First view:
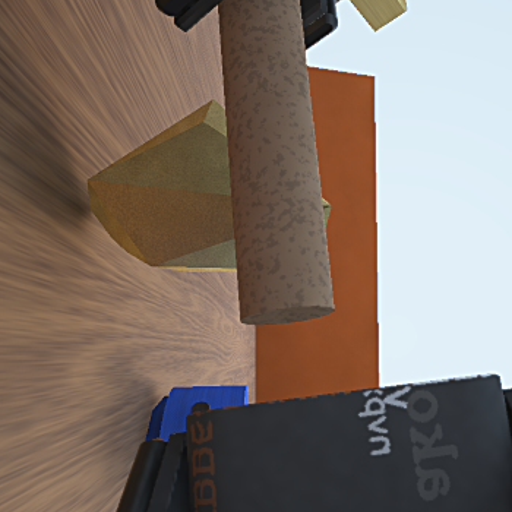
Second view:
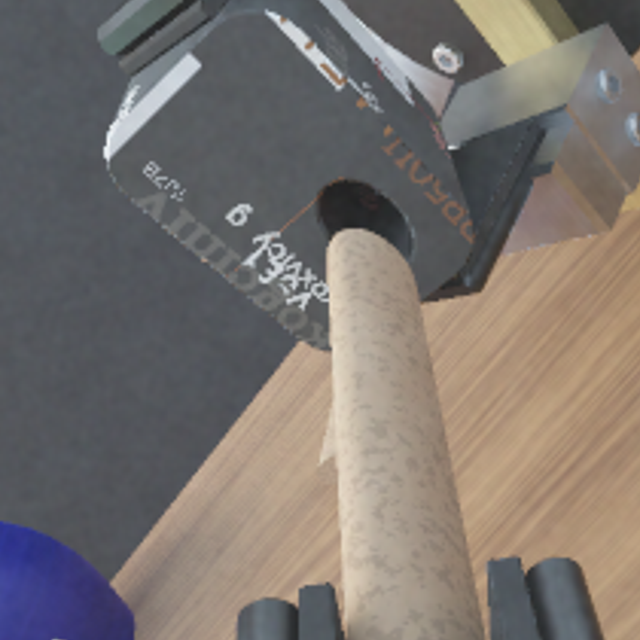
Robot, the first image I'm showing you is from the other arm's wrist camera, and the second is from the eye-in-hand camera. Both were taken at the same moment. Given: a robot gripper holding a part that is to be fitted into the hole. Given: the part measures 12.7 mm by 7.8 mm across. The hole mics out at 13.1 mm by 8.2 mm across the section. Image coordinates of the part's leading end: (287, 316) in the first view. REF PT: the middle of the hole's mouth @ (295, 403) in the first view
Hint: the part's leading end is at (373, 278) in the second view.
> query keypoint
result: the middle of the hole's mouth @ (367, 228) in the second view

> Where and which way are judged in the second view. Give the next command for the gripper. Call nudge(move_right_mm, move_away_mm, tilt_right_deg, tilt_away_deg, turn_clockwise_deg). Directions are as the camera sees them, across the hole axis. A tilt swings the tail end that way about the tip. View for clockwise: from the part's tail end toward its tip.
nudge(0.0, 0.0, 0, 0, -11)
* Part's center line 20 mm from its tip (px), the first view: (275, 180)
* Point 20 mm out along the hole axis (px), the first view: (282, 257)
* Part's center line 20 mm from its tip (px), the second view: (387, 392)
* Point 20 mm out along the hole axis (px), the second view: (379, 321)
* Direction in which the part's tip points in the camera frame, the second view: [-0.16, -0.62, 0.76]
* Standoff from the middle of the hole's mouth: 11.7 mm
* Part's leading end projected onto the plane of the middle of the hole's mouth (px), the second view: (367, 227)
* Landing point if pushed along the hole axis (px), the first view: (295, 403)
